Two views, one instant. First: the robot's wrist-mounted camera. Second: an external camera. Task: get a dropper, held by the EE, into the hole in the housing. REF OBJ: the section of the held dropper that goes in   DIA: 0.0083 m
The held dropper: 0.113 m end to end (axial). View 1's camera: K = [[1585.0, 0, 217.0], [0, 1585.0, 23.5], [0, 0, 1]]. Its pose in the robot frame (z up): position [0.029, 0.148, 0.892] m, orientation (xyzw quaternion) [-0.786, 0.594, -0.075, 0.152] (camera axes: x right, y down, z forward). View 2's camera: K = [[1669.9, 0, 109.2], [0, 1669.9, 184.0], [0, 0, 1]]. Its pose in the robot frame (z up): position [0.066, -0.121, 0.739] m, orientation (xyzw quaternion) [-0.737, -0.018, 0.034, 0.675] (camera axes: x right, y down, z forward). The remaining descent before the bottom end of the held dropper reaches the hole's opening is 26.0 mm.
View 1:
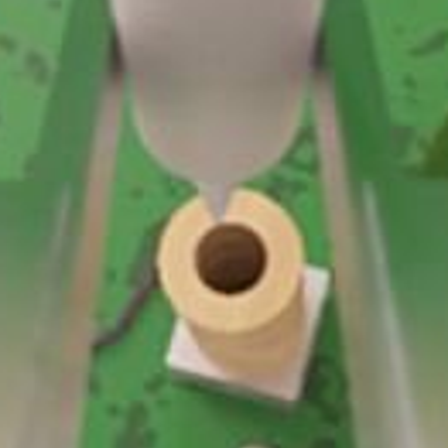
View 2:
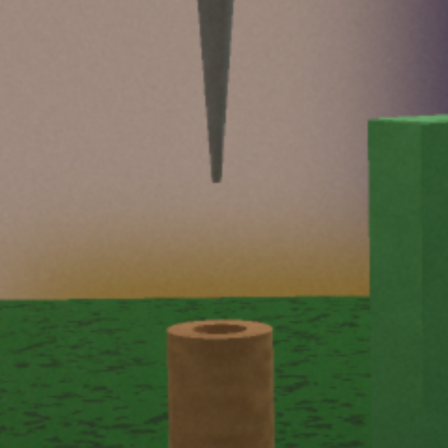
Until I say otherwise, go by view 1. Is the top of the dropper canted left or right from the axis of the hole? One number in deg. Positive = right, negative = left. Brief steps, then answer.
Leading end at [217, 216]
50 mm back along its center line: [217, 91]
If it were straight, that would be at [180, 90]
The difference has a component of 37.1 px right
At about 11.79 px/mm, that's 37.1 / 11.79 = 3.1 mm
Its top leans asin(3.1 / 50) = 4° that way, so its leading end points left
Final answer: +4
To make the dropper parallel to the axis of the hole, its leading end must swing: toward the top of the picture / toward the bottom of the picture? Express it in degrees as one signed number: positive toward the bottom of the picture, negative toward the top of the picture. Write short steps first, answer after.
Leading end at [217, 216]
50 mm back along its center line: [217, 91]
If it were straight, that would be at [180, 90]
The difference has a component of 1.5 px toward the bottom of the picture
At about 11.33 px/mm, that's 1.5 / 11.33 = 0.1 mm
Its top leans asin(0.1 / 50) = 0° that way
Final answer: 0
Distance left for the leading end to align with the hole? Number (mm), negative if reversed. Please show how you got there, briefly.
Leading end at [217, 216], hole at [230, 258]
Gap along the axis ≈ 26.0 mm
Pushed straight in, it lands at [230, 258]
Its miss has a component of 0.6 px left
Scale that way ≈ 7.69 px/mm
Offset = 0.6 / 7.69 = 0.1 mm
Final answer: -0.1
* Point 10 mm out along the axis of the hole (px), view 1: [226, 243]
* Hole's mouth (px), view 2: [219, 329]
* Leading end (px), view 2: [216, 181]
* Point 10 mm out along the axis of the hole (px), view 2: [218, 272]
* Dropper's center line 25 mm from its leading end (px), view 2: [215, 38]
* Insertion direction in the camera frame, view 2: [0.03, 1.00, 0.09]
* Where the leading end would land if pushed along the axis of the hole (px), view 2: [219, 328]
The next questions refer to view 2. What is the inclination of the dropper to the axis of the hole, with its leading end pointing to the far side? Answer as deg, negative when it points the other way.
+4
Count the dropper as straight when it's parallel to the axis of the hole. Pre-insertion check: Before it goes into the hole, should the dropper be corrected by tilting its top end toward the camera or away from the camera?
Its top end should be tilted 4° away from the camera.
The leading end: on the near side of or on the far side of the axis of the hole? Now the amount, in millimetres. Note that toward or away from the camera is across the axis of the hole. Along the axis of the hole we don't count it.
Far side, 0.1 mm
